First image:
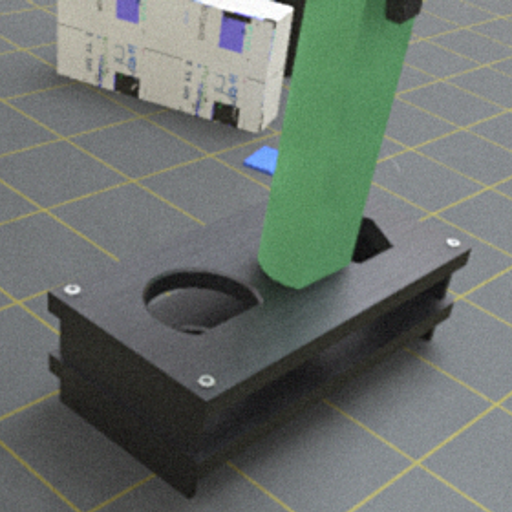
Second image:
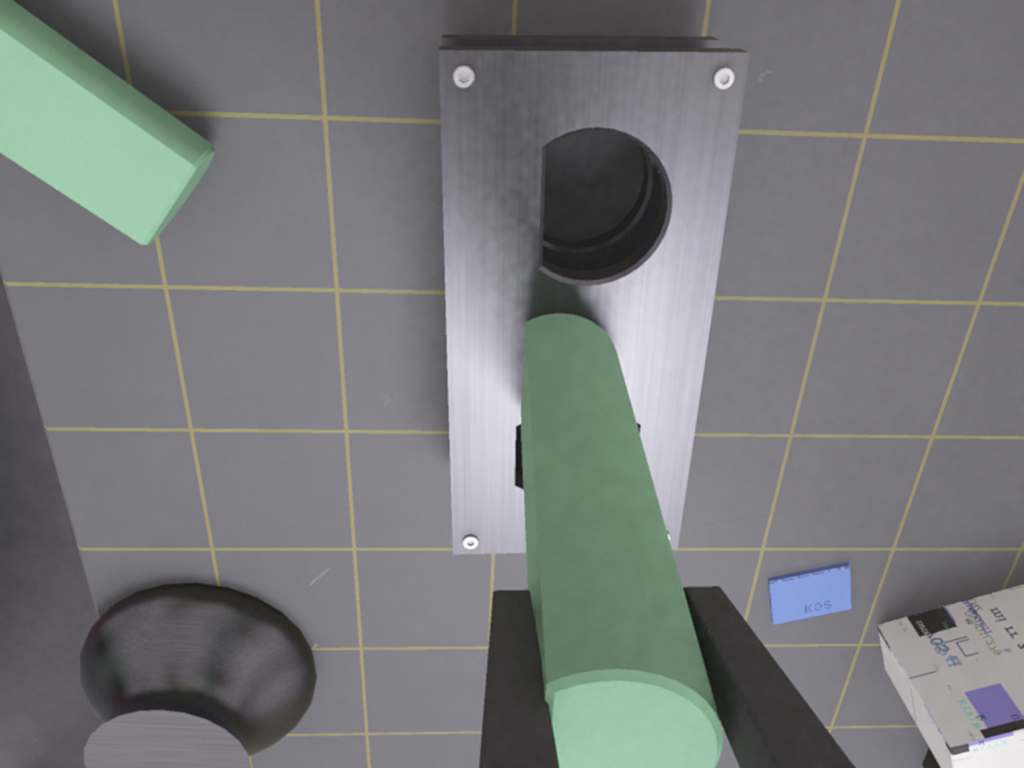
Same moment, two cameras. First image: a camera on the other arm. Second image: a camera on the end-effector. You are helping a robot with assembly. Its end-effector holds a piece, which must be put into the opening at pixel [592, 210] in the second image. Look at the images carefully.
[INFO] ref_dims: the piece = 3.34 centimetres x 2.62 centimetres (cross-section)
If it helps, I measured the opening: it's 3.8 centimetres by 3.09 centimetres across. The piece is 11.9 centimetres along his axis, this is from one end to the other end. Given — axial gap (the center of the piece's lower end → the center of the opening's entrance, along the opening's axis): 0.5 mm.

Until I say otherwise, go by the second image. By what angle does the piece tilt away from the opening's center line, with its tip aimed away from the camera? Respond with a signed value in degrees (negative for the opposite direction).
1
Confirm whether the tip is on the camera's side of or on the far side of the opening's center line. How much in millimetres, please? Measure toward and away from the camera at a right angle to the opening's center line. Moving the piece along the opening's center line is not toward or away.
39.4 mm to the far side
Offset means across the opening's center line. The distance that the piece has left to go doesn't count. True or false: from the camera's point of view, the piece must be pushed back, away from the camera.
False
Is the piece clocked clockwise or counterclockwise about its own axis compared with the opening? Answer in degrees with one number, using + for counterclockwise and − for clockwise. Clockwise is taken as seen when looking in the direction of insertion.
-1
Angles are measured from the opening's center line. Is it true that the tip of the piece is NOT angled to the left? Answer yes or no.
yes
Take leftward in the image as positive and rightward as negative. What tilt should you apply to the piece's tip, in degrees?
2°
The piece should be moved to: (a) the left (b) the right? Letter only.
b
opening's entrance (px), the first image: (203, 300)
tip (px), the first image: (304, 265)
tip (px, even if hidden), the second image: (557, 367)
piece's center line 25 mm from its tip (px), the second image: (563, 415)
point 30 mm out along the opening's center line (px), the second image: (610, 252)
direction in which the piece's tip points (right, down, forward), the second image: [-0.01, -0.48, 0.88]
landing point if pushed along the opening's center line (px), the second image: (557, 367)
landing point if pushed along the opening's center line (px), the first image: (303, 267)
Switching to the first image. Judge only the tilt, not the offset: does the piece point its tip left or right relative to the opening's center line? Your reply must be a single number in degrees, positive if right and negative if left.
-2
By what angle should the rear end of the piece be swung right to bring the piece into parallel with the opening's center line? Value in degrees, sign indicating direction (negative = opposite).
-2
